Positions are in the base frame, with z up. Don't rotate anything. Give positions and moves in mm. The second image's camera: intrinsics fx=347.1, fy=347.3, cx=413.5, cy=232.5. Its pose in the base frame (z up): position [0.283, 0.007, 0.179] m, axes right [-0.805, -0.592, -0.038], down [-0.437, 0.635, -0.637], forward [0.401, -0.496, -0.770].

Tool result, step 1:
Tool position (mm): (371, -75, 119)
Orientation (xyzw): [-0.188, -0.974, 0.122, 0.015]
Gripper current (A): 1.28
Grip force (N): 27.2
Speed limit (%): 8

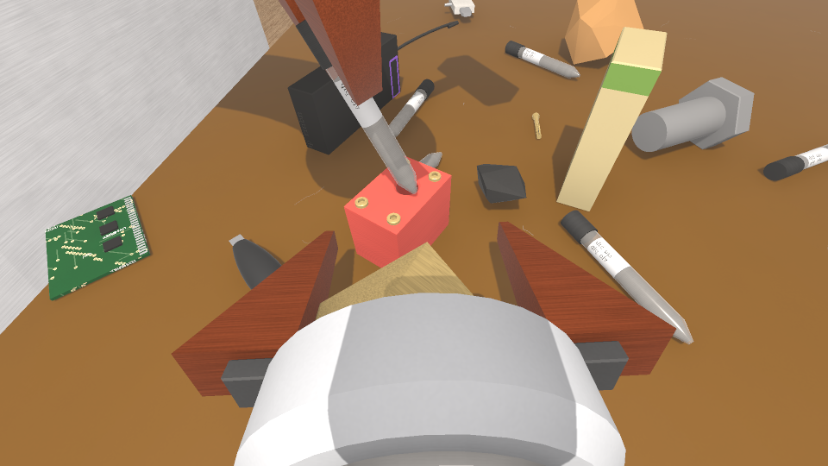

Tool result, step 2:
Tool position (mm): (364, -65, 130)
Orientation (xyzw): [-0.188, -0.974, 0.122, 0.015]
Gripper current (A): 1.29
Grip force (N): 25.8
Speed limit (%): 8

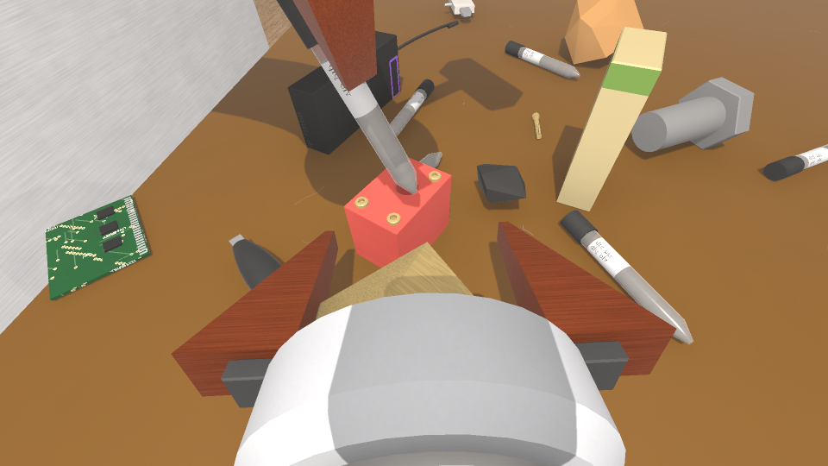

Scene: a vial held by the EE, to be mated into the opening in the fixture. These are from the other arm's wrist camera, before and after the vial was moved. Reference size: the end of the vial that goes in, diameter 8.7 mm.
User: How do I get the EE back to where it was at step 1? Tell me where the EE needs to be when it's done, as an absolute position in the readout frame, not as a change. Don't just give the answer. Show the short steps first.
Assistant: Now at (364, -65, 130)
Move by (7, -10, -11)
x: 364 + 7 = 371
y: -65 - 10 = -75
z: 130 - 11 = 119
=> (371, -75, 119)
